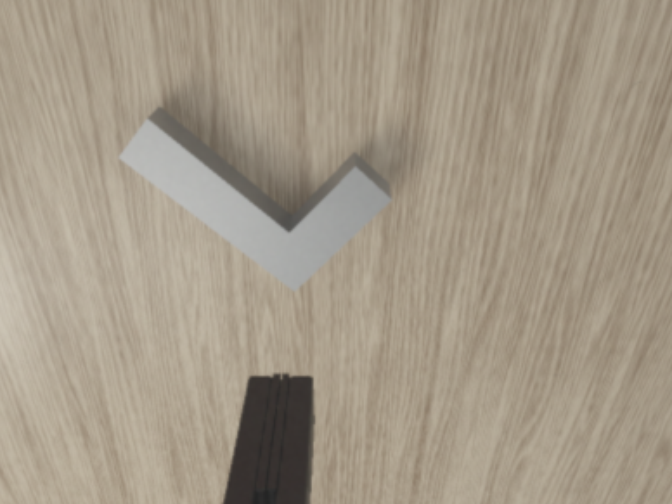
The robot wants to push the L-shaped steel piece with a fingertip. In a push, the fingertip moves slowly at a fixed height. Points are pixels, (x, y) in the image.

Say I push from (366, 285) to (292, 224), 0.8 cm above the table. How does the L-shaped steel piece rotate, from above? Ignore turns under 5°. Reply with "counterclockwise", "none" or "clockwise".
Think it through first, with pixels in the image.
In the image, it goes mostly left.
The center of mass is at (264, 205).
The push's line passes through the center of mass.
Pushing left, through the center of mass, slides it with almost no turn.
Answer: none
